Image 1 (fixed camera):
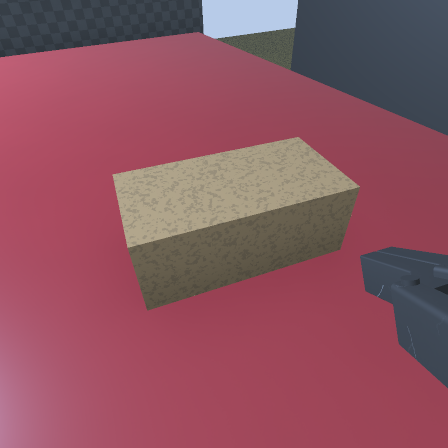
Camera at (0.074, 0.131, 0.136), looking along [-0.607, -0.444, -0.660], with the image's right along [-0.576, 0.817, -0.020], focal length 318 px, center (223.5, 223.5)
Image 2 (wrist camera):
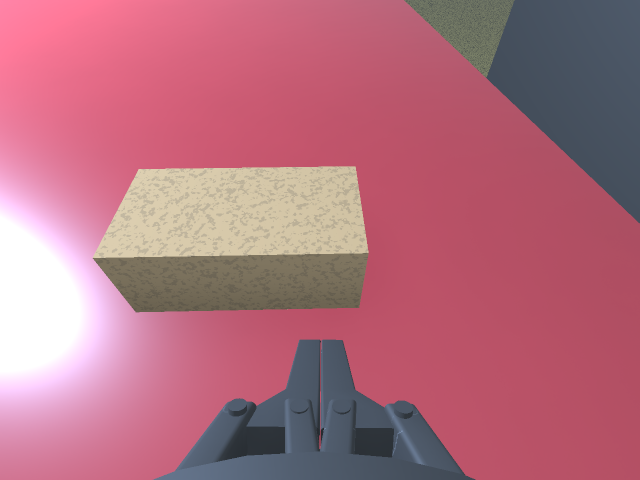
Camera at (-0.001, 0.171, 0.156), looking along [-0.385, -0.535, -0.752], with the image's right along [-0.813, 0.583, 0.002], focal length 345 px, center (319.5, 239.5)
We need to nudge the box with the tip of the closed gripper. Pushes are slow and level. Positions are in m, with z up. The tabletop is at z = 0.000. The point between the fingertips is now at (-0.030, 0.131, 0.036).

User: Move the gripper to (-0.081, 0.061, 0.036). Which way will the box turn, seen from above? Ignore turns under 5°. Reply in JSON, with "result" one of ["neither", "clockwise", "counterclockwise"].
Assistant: {"result": "counterclockwise"}
